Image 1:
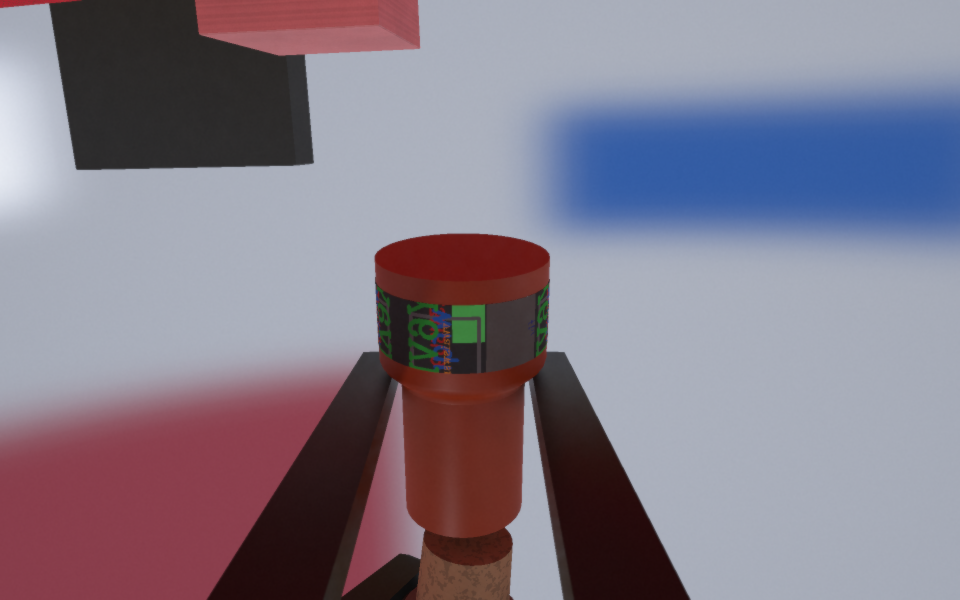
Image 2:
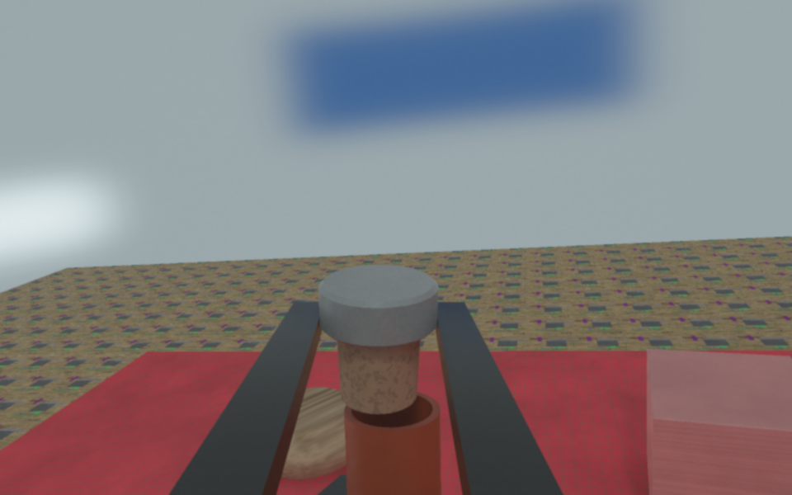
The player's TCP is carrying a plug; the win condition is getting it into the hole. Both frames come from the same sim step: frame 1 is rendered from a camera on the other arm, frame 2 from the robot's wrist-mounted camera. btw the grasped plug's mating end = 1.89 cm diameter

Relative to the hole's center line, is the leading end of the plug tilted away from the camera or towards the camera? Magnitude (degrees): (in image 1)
5 deg away
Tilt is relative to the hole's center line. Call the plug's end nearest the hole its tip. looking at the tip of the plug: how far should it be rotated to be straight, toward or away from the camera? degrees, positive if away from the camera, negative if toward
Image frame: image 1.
-5°
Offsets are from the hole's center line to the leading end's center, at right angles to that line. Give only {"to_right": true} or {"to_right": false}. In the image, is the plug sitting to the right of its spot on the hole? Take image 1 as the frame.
{"to_right": true}
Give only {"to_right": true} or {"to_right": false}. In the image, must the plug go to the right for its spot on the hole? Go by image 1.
{"to_right": false}
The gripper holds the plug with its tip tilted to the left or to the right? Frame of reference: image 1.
The tip is tilted to the right.
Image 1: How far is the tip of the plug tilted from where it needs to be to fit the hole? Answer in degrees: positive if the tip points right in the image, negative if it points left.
+5°
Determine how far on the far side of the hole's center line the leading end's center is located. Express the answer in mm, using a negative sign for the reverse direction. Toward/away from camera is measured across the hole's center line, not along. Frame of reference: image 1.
-5
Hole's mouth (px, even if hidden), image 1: (464, 500)
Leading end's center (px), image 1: (468, 538)
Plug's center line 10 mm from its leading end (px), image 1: (464, 581)
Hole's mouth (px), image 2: (392, 408)
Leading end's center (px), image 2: (378, 393)
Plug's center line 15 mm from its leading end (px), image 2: (378, 334)
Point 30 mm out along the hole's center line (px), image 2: (388, 287)
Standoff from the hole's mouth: 6 mm
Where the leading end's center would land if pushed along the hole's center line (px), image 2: (379, 415)
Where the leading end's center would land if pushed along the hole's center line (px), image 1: (468, 514)
